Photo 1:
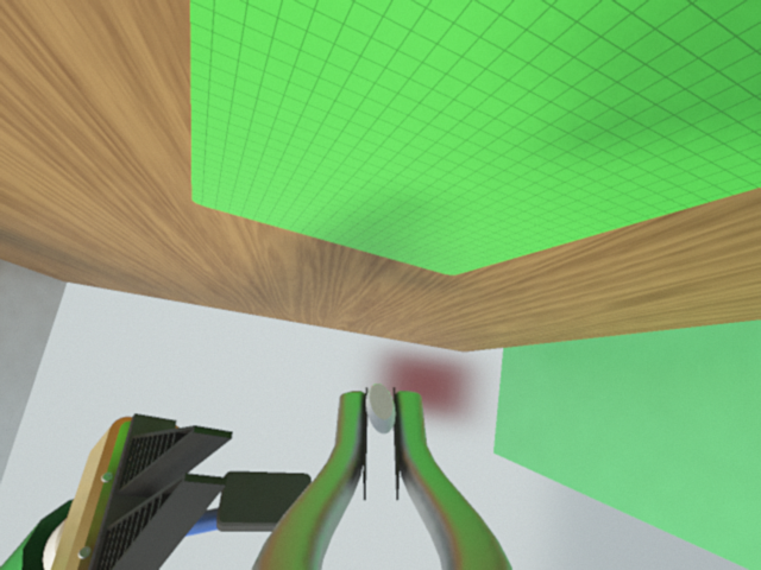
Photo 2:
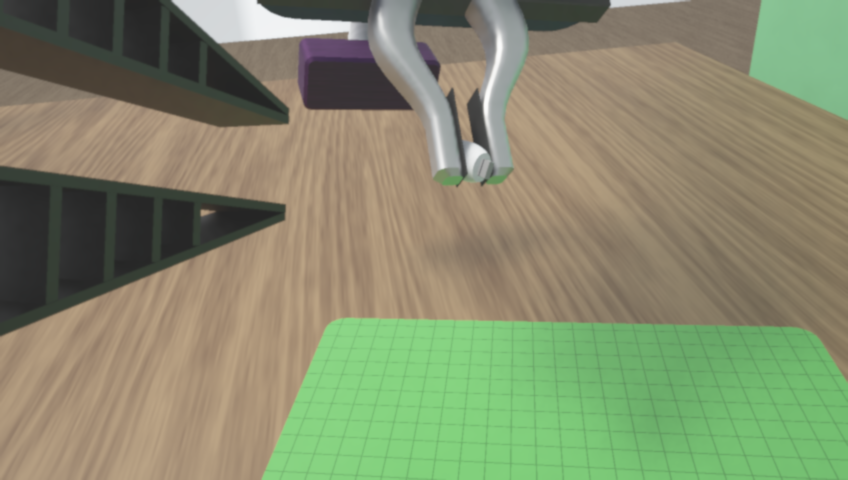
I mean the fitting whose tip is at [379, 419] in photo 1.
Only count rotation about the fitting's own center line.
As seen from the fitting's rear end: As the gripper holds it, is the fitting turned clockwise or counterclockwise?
counterclockwise
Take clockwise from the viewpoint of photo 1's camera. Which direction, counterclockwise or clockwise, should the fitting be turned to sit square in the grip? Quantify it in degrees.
clockwise, 16°
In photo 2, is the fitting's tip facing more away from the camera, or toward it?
toward
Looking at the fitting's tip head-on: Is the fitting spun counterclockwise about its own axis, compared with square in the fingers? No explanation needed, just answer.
no
